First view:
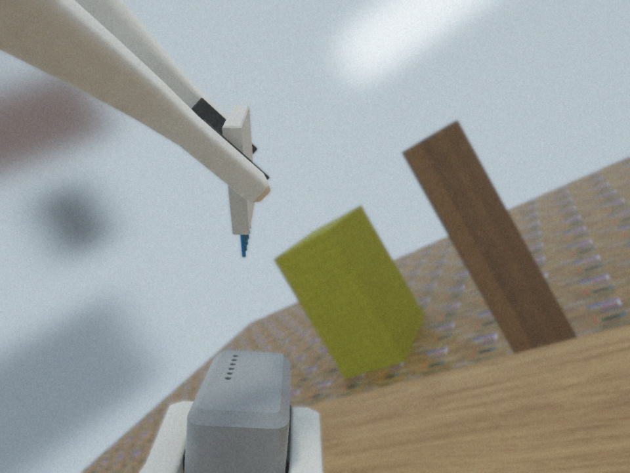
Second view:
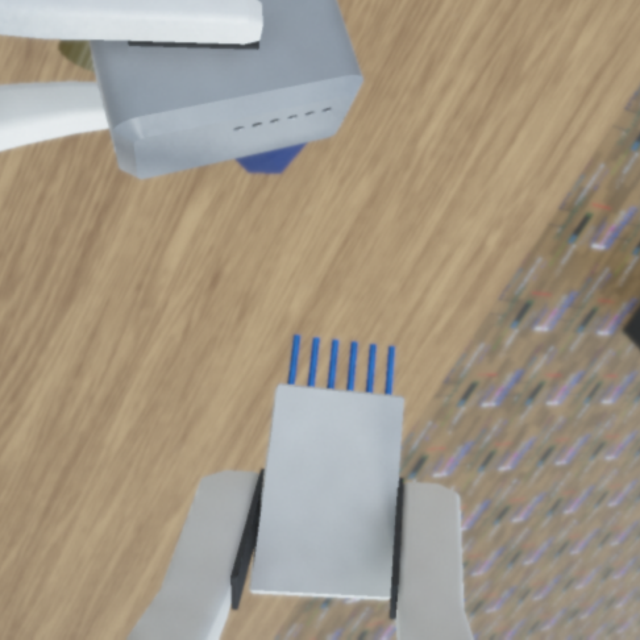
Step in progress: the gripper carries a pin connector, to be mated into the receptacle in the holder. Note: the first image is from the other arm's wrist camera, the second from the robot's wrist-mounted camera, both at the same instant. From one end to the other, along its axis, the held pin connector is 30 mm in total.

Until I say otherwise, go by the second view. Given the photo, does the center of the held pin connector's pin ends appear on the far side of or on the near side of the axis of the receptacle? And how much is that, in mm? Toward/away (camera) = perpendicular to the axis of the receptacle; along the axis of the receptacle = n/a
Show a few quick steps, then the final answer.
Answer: The second view: leading end at [345, 341], receptacle at [283, 119]
The first view: leading end at [246, 241], receptacle at [232, 366]
Let g be the gap along the axis, d the offset away from the second view's camera, and s the offset to the right in the second view
s ≈ -0.9 mm
In the second view it looks 30.3 mm out along the axis: 0.94 g + 0.33 d = 30.3
In the first view it looks 1.5 mm across the axis (right is positive): 0.99 d - 0.11 s = 1.5
Solving: g = 31.7 mm, d = 1.4 mm
Answer: Far side, 1.4 mm
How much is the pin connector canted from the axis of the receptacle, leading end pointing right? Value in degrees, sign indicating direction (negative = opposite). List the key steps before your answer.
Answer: Leading end at [345, 341]
20 mm back along its center line: [328, 503]
If it were straight, that would be at [392, 493]
The difference has a component of 62.6 px left
At about 8.21 px/mm, that's 62.6 / 8.21 = 7.6 mm
Its back end leans asin(7.6 / 20) = 22° that way, so its leading end points right
Answer: 22
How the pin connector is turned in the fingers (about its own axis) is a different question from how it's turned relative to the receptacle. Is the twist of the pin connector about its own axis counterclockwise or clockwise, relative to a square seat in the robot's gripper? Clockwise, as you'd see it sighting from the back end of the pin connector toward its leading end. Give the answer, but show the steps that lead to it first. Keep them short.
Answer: Across its leading end, its midline runs from [294, 335] to [394, 346]
Square in the fingers, that would run from [294, 337] to [395, 344]
So it's rolled about 12° clockwise
Answer: Clockwise
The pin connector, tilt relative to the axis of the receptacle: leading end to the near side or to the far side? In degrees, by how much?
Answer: Far side, 11°
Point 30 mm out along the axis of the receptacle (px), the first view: [239, 247]
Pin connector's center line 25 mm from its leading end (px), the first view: [238, 138]
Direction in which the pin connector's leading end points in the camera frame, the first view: [-0.02, 0.86, 0.52]
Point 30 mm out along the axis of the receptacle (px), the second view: [348, 326]
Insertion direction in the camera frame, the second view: [-0.32, -0.92, 0.23]
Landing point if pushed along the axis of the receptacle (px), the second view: [278, 124]
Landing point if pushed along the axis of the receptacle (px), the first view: [238, 367]
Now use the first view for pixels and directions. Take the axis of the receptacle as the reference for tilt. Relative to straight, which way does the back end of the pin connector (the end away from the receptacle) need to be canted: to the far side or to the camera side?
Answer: Far side
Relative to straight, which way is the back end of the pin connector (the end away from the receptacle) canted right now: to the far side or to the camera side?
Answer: Camera side
